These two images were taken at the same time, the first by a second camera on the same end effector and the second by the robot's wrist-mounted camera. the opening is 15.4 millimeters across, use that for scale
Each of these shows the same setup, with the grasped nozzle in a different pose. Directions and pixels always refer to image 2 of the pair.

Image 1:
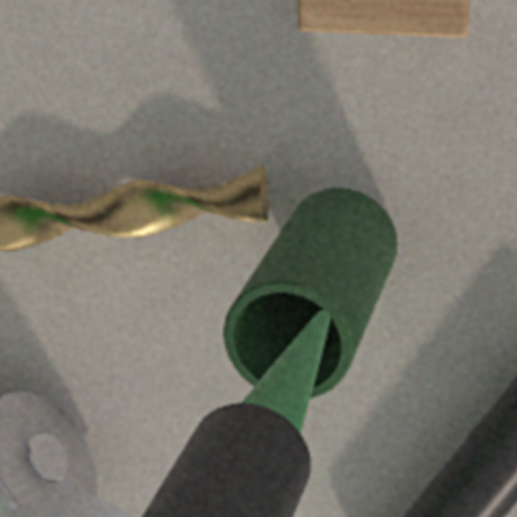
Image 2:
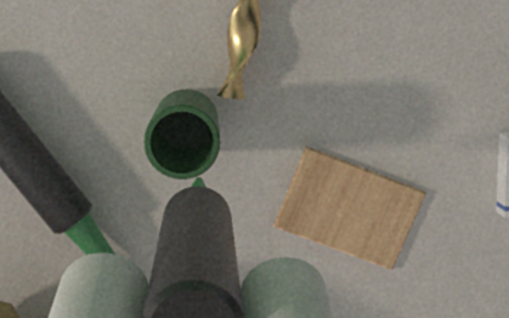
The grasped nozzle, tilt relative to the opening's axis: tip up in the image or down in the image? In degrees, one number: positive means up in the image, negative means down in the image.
0
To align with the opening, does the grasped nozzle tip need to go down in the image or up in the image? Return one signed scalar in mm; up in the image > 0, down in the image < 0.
+8.4
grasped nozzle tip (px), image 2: (198, 180)
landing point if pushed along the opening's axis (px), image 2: (199, 176)
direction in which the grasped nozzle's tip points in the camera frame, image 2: [-0.07, -0.18, 0.98]

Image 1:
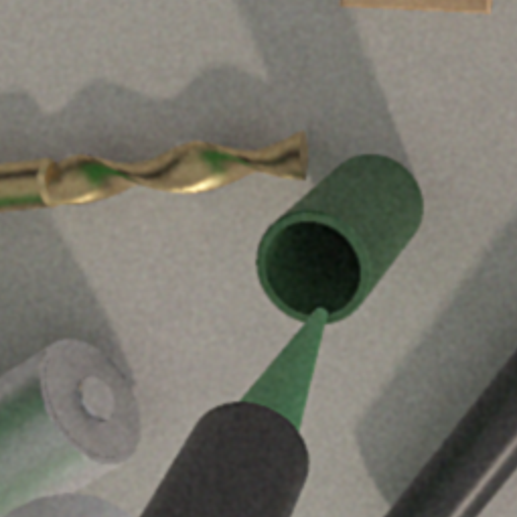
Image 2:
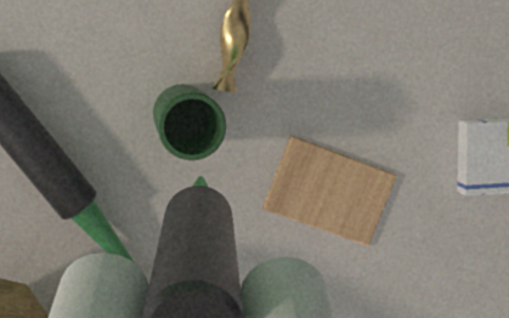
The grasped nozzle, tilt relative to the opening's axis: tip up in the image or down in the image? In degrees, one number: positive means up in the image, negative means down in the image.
+2
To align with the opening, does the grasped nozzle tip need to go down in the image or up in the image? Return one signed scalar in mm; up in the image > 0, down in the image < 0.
+9.6
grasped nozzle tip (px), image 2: (200, 179)
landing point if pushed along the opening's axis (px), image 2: (191, 162)
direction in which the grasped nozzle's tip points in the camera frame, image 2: [-0.07, -0.19, 0.98]

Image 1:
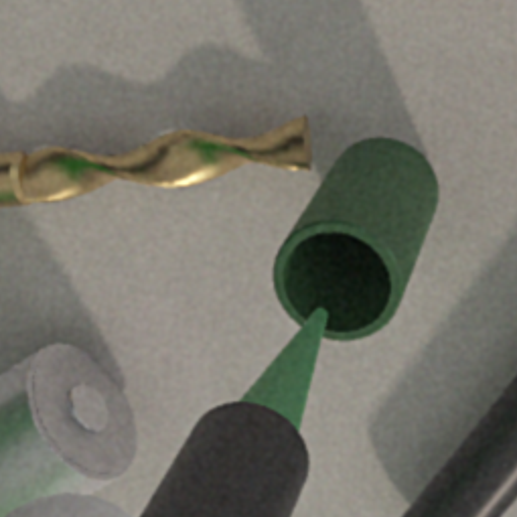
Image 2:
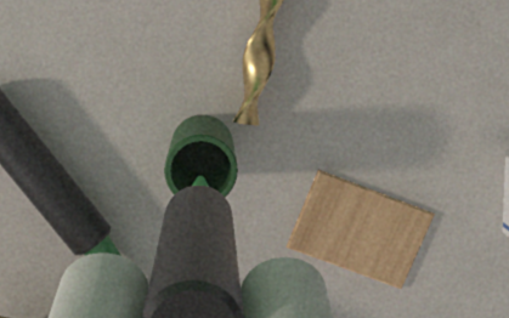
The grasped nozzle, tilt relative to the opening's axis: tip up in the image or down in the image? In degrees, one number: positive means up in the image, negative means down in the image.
0
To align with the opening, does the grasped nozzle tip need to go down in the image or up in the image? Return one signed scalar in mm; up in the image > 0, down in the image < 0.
0.0
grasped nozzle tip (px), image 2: (200, 179)
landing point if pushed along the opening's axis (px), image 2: (201, 171)
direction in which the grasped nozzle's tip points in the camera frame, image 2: [-0.07, -0.19, 0.98]

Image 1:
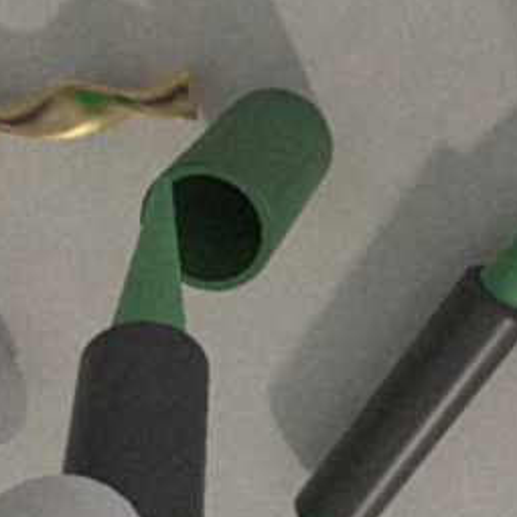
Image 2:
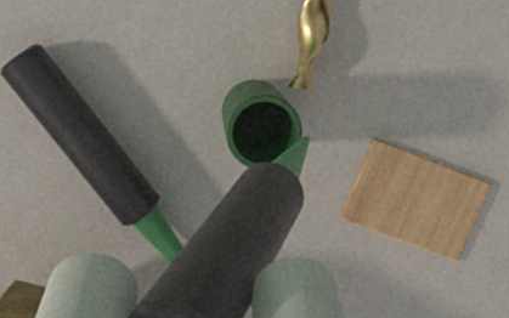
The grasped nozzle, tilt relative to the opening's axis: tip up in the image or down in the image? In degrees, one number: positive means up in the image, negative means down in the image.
+8
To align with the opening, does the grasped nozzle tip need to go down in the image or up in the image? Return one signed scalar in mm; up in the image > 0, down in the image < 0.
+0.5
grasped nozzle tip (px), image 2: (306, 139)
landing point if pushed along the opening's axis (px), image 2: (302, 134)
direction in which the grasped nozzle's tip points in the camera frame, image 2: [0.25, -0.32, 0.91]

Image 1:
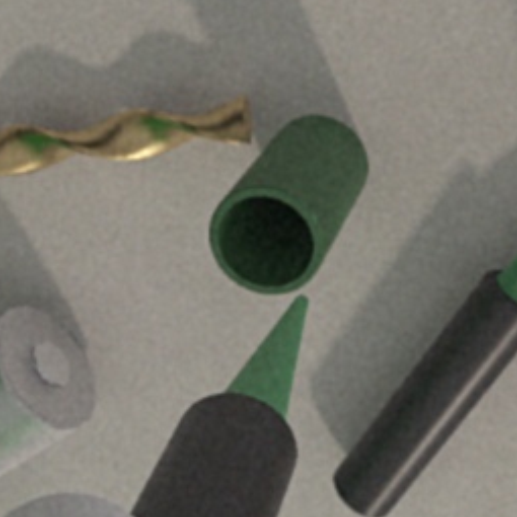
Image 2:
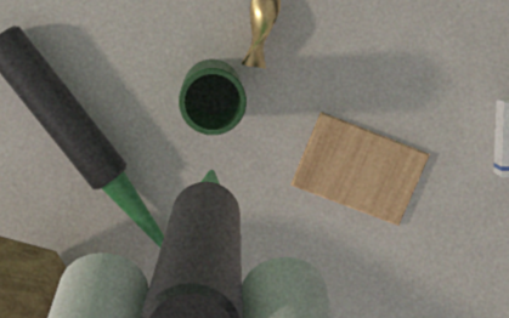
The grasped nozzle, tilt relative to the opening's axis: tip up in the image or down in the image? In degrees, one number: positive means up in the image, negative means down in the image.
+1
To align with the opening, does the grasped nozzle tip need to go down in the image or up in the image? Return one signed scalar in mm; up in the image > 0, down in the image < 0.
+13.6
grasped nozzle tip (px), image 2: (211, 173)
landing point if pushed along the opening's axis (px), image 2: (211, 151)
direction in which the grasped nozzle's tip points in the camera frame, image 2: [-0.04, -0.21, 0.98]
